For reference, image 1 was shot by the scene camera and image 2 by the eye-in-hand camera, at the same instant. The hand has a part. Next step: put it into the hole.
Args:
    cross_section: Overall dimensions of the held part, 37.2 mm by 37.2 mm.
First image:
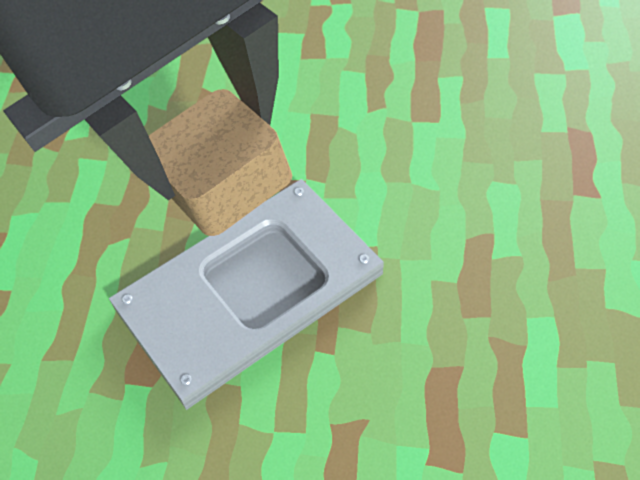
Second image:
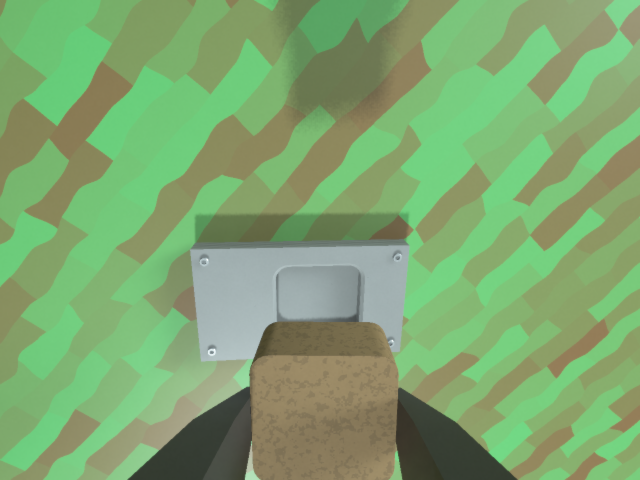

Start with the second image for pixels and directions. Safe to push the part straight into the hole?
Not yet. Swing the part's rear end 5.3° to the right and 7.6° away from the viewer, pivoting on its leading end. Move the part 3.2 mm to the right and 6.5 mm away from the viewer. Then slide it straight in.
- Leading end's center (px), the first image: (225, 180)
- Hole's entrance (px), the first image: (263, 272)
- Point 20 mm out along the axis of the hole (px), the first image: (257, 244)
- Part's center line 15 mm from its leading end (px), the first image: (212, 151)
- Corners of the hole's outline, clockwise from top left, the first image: (196, 266), (274, 217), (331, 278), (250, 332)
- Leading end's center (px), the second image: (323, 378)
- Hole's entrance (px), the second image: (318, 306)
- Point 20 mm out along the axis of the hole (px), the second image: (323, 329)
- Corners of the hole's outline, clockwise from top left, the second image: (275, 268), (362, 266), (358, 341), (277, 345)
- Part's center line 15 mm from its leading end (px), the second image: (323, 409)
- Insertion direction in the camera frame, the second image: [-0.10, -0.30, 0.95]
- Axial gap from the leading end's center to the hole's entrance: 57.4 mm
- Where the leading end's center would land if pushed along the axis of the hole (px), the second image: (309, 295)
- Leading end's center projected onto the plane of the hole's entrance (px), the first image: (246, 268)
